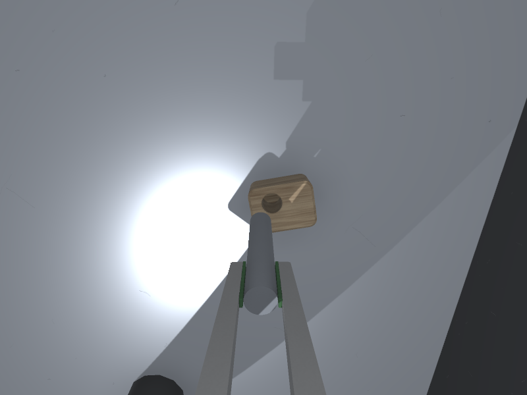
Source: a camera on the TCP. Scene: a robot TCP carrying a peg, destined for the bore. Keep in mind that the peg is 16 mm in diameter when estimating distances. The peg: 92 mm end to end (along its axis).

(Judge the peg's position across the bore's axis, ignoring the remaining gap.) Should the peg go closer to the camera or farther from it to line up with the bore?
Closer

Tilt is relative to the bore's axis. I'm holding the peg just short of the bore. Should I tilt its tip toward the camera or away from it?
Away from the camera.

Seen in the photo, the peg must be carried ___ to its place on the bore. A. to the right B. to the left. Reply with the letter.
A
